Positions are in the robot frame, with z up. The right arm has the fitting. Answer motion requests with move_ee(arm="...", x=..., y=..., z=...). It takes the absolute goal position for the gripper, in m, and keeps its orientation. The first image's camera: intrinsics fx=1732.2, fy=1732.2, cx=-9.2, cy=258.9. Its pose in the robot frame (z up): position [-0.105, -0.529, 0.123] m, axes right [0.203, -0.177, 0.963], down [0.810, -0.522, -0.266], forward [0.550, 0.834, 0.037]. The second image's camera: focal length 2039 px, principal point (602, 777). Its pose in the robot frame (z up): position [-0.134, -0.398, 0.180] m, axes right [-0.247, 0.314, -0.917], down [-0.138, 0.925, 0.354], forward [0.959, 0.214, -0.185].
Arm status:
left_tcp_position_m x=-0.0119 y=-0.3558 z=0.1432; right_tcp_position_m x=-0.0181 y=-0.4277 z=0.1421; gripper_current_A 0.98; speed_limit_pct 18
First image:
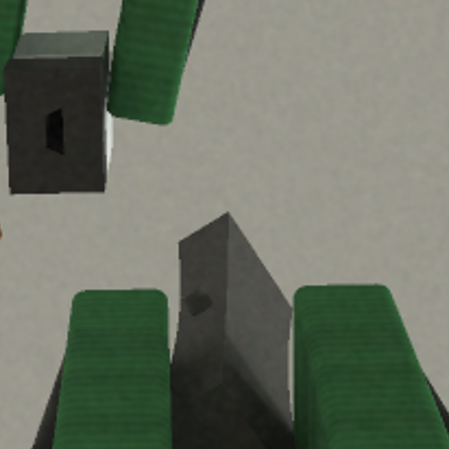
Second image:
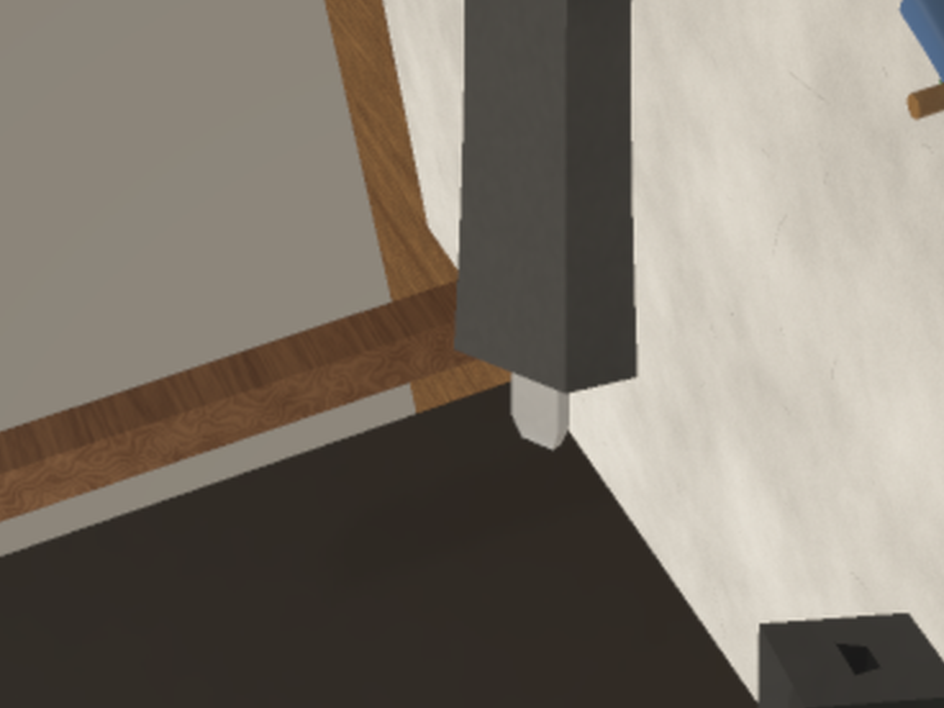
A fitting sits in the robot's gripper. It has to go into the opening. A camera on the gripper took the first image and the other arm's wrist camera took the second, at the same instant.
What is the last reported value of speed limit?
18%

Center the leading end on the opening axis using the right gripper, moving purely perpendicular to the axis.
move_ee(arm="right", x=-0.0305, y=-0.4201, z=0.1268)
